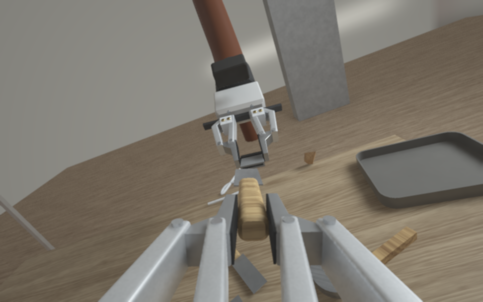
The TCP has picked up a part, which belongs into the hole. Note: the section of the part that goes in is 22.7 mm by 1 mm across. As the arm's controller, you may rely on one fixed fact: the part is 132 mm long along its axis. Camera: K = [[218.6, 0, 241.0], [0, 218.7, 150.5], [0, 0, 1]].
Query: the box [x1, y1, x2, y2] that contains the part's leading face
[235, 168, 257, 169]
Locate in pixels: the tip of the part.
(246, 169)
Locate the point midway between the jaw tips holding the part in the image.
(251, 205)
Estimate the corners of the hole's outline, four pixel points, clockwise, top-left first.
(241, 167), (263, 163), (263, 165), (242, 169)
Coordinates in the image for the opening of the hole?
(252, 166)
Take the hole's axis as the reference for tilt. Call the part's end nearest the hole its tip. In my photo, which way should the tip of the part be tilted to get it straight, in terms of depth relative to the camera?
Toward the camera
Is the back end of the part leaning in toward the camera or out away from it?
toward
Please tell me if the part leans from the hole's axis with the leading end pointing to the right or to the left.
Left
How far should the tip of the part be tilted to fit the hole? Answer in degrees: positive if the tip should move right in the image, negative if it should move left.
+2°
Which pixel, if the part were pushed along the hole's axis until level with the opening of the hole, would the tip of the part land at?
(246, 165)
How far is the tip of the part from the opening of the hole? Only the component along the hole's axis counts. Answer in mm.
Unclear at this size: roughly 0 to 17 mm. A closer look would settle it.
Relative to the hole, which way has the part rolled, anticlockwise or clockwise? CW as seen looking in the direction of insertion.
Clockwise
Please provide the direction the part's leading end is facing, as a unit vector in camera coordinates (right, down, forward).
[0.00, -0.13, 0.99]
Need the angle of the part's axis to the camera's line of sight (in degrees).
12°
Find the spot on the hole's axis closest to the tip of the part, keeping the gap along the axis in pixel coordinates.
(252, 169)
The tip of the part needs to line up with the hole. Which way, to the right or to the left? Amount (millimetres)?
Right, 6.8 mm
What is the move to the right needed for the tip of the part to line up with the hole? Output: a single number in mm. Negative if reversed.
6.8
